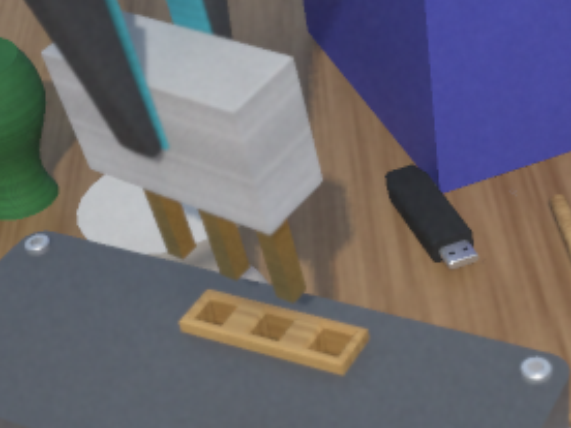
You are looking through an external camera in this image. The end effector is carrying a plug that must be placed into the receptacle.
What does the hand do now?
Swing the plug's upper end 4° to the right and 4° further from the camera, pivoting on its tip. Turn it 9° anticlockwise, as seen from its upper end. Move the plug 4.0 mm to the right and 4.5 mm further from the camera. Then guide it straight in.
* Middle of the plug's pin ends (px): (235, 271)
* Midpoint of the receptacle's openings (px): (271, 323)
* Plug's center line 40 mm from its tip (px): (165, 64)
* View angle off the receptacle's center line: 50°
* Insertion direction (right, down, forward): [0.12, 0.69, 0.71]
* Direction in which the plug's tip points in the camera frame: [0.17, 0.63, 0.76]
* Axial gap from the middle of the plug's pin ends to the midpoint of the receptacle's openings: 16.5 mm
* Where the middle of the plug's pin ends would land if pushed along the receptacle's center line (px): (253, 344)
